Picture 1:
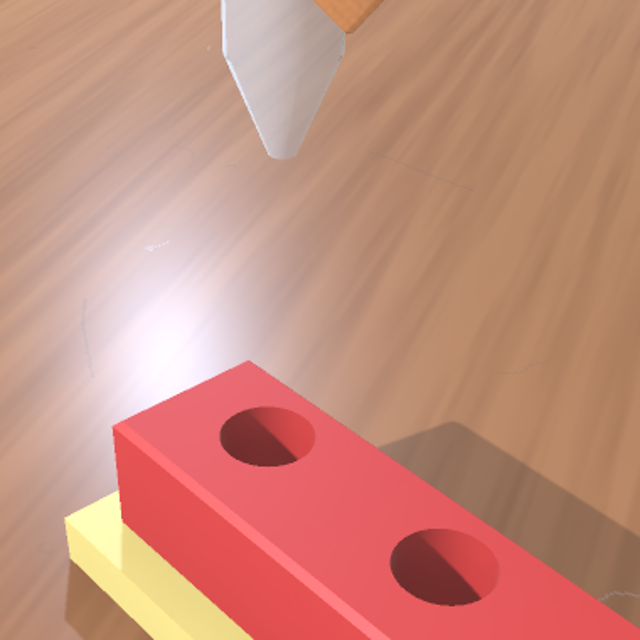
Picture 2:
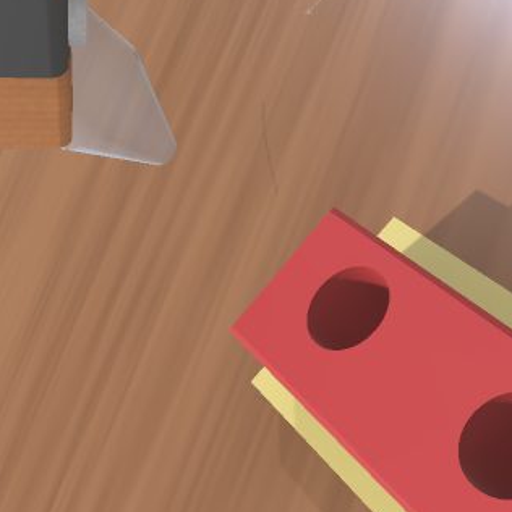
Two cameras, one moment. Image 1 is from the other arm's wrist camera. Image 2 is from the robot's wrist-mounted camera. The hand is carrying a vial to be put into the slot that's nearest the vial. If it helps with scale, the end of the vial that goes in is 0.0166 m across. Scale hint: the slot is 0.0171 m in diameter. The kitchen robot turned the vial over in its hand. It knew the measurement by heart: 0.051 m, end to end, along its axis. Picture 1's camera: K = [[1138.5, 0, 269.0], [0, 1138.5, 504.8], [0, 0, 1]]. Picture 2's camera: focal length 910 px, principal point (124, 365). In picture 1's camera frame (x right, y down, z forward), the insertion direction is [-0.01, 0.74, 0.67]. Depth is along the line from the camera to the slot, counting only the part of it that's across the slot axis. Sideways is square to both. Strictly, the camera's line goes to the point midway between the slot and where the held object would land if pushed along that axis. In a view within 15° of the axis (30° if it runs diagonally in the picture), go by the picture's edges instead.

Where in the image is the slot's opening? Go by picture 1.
(267, 435)
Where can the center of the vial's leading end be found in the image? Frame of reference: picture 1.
(282, 152)
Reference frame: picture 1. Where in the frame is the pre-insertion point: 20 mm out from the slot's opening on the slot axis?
(268, 341)
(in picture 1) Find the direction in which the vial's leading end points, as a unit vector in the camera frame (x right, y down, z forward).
[0.00, 0.73, 0.69]
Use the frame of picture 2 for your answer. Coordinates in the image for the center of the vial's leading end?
(165, 152)
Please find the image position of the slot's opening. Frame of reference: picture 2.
(346, 307)
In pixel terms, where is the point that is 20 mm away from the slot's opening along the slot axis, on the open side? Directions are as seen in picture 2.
(285, 257)
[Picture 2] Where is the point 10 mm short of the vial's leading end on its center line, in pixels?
(117, 115)
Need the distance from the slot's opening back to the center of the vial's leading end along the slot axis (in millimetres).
53.2
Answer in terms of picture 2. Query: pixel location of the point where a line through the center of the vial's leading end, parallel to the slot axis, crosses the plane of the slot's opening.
(354, 309)
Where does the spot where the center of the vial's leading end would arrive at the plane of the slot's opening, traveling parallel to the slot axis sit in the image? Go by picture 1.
(276, 438)
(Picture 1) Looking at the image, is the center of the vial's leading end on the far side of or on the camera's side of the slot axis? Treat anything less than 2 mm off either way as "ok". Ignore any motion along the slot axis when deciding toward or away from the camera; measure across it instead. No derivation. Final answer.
ok
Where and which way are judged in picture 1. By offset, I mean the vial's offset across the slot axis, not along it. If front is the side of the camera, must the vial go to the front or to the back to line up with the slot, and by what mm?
To the back, 0.8 mm.
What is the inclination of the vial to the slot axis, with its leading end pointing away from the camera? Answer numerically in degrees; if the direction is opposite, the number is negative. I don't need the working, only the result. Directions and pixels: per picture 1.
1
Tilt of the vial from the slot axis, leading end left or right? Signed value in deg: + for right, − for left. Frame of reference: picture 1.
0
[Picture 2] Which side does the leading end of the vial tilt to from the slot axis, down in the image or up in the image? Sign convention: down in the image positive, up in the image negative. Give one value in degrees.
-1
